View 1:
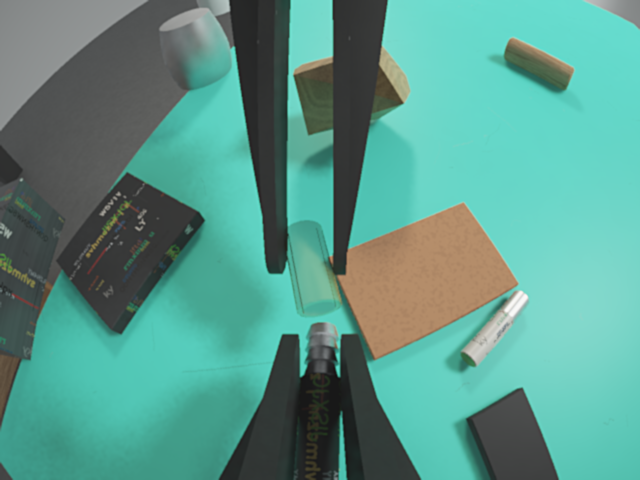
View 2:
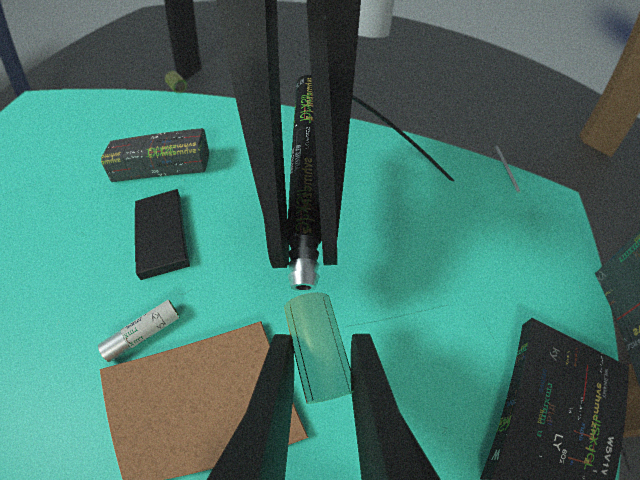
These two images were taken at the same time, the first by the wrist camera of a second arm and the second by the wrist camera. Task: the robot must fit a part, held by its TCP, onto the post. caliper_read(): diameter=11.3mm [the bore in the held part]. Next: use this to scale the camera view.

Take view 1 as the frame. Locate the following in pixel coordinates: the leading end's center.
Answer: [319, 309]

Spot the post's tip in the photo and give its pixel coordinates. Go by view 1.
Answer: [322, 327]

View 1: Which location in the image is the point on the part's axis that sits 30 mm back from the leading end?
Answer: [303, 236]

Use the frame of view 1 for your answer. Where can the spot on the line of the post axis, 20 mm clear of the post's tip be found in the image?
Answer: [324, 276]

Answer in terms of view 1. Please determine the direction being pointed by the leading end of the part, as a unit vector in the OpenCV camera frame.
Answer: [0.20, 0.81, -0.54]

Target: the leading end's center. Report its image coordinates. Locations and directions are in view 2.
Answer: [306, 302]

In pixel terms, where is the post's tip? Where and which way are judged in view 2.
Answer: [303, 287]

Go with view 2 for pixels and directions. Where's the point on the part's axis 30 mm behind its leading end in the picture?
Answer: [330, 392]

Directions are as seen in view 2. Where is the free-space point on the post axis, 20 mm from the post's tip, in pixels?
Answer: [302, 346]

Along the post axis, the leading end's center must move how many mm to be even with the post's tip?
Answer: 6 mm

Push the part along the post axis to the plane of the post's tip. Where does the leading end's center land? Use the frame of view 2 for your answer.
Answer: [306, 285]

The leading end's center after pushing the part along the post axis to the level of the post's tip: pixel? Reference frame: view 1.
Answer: [318, 324]

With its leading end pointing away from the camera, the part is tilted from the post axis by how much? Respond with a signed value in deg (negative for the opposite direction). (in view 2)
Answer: +7

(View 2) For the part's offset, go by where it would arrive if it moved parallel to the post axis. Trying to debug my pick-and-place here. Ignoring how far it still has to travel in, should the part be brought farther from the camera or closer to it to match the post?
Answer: Farther

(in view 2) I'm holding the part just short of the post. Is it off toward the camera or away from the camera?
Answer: It's off toward the camera.

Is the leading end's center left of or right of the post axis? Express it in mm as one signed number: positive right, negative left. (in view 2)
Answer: +1

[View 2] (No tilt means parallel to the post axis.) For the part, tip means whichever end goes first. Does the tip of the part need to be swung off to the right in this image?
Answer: Yes.

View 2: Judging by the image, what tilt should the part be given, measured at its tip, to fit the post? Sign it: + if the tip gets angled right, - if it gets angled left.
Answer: 14°

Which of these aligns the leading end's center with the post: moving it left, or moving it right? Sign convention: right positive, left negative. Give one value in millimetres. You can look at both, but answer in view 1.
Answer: +1

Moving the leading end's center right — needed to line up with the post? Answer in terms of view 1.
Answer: yes
